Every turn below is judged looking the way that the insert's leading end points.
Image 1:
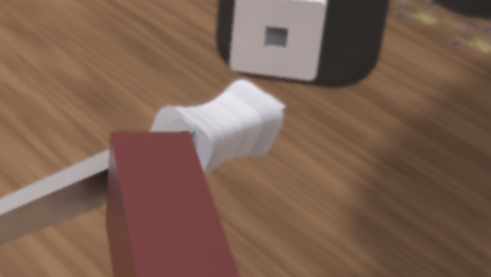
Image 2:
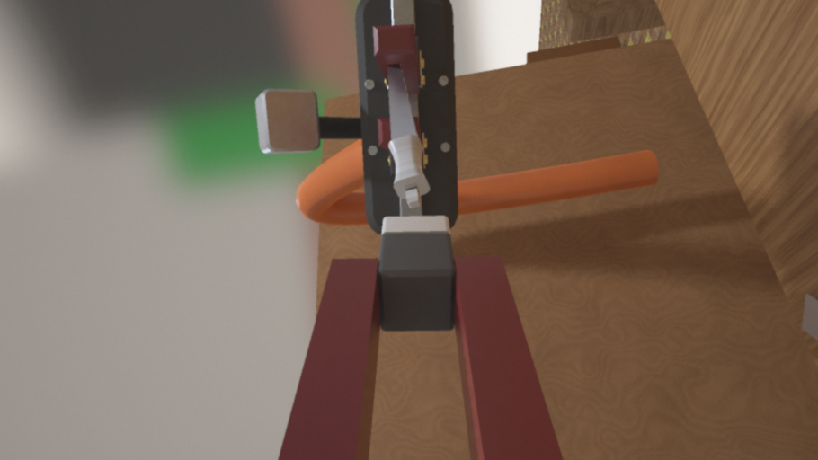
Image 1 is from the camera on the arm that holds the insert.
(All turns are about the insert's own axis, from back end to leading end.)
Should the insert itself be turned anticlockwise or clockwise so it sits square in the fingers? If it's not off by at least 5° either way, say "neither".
anticlockwise

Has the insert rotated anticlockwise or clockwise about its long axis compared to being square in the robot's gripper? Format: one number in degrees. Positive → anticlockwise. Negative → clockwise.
-21

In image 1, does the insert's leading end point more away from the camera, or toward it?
away
